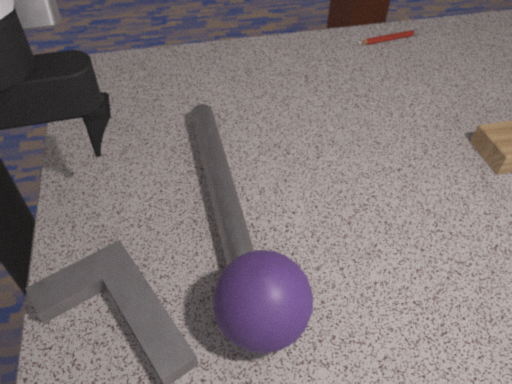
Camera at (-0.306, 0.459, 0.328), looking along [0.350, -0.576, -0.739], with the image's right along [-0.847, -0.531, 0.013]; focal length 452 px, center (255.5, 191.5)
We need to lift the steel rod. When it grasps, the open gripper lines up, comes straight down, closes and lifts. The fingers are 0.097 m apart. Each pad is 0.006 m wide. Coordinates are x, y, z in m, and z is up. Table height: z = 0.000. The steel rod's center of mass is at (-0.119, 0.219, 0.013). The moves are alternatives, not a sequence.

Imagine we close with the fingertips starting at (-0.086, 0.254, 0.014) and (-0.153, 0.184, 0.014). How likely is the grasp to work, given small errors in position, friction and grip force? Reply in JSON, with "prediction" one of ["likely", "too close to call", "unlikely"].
{"prediction": "too close to call"}

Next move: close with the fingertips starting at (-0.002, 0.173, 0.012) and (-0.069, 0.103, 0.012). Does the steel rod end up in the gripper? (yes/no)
no

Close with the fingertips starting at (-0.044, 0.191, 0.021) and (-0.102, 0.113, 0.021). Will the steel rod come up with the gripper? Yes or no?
No

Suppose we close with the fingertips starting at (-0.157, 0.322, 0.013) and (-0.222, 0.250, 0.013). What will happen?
It swings in the fingers, since they grip too far from its center of mass.

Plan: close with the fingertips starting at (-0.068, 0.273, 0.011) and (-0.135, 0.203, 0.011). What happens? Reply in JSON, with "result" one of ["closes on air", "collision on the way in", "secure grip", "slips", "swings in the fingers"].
{"result": "secure grip"}
